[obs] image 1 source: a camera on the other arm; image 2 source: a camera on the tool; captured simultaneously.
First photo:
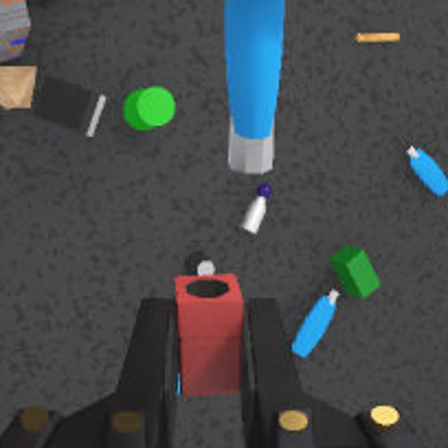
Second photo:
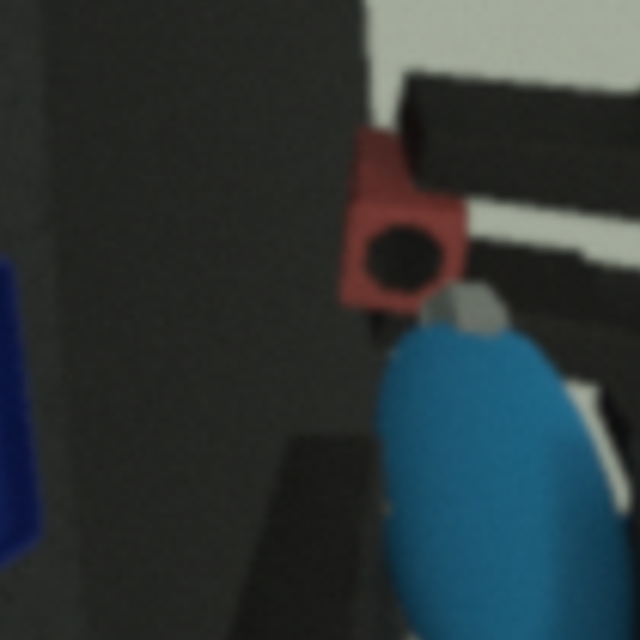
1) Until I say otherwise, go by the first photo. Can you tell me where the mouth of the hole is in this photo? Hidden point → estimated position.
(207, 288)
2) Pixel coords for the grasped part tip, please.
(250, 167)
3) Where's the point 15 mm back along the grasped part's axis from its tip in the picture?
(252, 90)
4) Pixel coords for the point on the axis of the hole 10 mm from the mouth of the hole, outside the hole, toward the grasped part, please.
(207, 244)
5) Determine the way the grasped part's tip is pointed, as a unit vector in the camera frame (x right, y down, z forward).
[0.00, 0.95, 0.31]
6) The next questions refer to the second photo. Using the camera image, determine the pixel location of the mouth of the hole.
(404, 259)
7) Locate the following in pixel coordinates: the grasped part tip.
(460, 317)
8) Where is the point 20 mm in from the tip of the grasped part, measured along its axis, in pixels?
(482, 426)
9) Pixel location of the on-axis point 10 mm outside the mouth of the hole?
(404, 300)
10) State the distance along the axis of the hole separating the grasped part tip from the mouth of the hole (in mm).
27.2
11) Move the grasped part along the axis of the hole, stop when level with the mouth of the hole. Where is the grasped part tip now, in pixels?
(451, 200)
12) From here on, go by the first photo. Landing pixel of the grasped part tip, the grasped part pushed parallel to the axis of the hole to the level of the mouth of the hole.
(248, 295)
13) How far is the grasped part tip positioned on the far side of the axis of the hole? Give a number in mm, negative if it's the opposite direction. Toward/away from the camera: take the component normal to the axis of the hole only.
-3.3
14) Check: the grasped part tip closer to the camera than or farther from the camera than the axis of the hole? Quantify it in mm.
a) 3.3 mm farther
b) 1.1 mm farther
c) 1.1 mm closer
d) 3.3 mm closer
d
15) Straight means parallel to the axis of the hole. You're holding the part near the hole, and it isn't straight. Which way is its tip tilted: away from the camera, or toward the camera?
away
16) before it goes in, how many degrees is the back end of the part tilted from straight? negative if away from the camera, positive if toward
+3°
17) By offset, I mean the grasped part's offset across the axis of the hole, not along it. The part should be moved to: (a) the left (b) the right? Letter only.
a
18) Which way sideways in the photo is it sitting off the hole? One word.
right
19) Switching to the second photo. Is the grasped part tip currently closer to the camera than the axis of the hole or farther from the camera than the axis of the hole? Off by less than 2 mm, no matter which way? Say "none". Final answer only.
Closer
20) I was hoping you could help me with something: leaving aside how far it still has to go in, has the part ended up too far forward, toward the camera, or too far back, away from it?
forward
